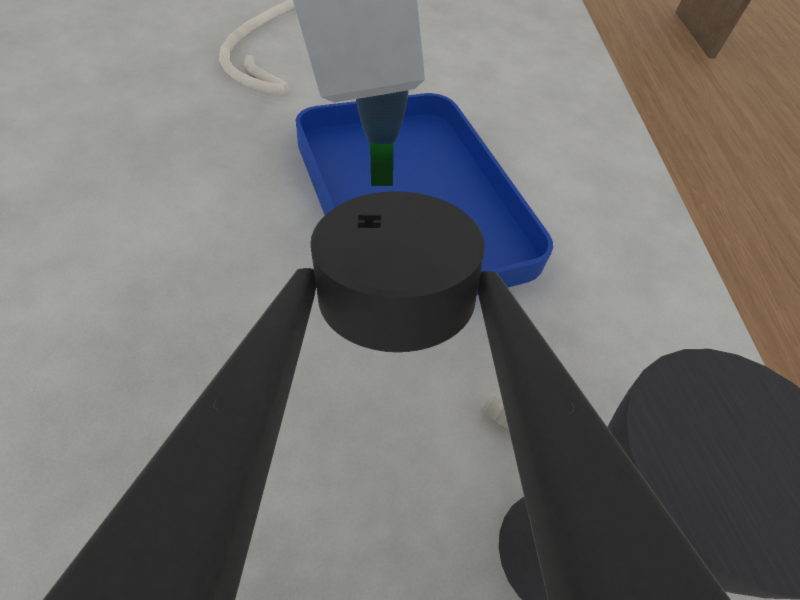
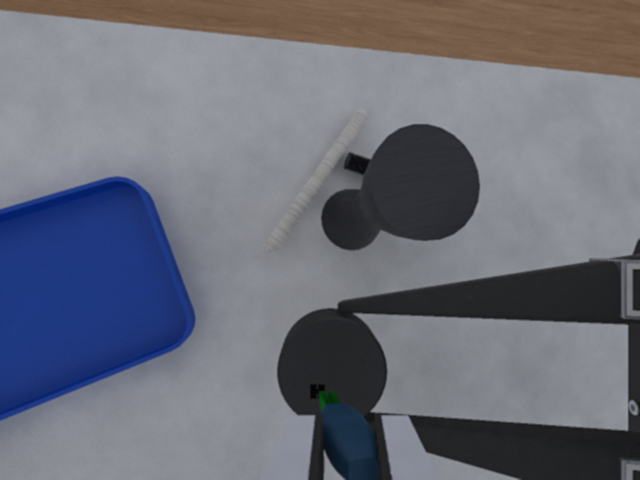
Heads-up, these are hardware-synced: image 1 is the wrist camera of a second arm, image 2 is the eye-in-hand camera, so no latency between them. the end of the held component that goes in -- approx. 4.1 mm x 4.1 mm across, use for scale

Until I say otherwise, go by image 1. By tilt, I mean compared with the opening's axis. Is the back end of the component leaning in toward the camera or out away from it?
toward

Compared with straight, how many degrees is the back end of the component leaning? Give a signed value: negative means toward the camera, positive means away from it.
-9.9°

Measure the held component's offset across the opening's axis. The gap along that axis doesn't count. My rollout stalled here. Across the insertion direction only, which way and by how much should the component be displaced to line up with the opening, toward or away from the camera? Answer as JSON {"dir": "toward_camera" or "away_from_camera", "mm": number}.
{"dir": "away_from_camera", "mm": 2.6}

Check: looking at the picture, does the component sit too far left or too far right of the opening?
Too far right
